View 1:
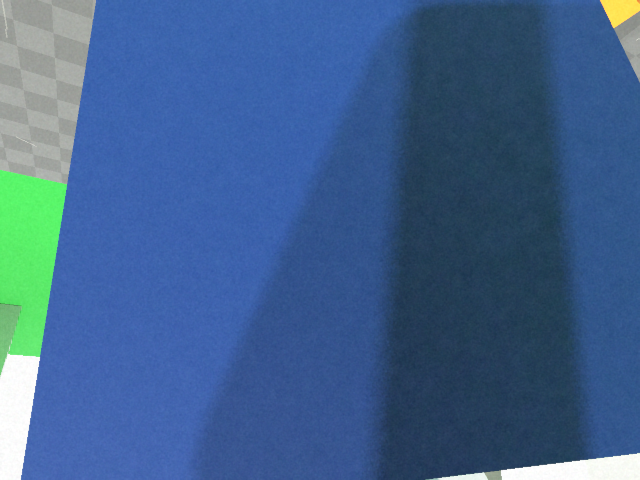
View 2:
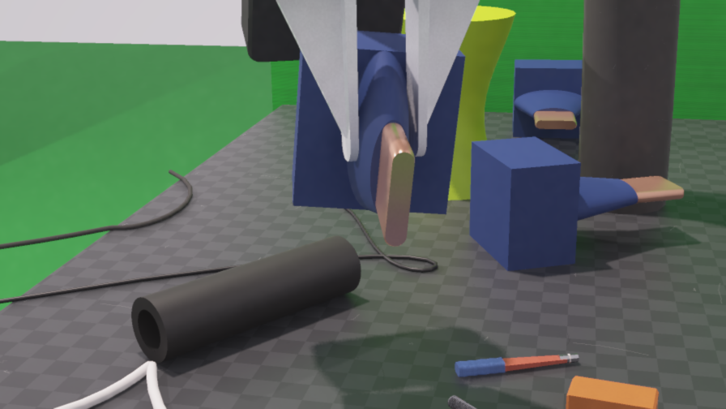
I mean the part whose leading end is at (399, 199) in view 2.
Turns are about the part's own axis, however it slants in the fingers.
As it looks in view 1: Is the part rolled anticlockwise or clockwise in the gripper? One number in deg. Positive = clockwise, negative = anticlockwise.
-5
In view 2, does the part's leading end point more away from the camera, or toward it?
toward
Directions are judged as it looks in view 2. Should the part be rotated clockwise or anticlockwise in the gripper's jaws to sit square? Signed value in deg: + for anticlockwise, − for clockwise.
5
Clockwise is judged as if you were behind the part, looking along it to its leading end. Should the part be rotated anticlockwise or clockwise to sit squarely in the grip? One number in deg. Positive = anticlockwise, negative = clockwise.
-5
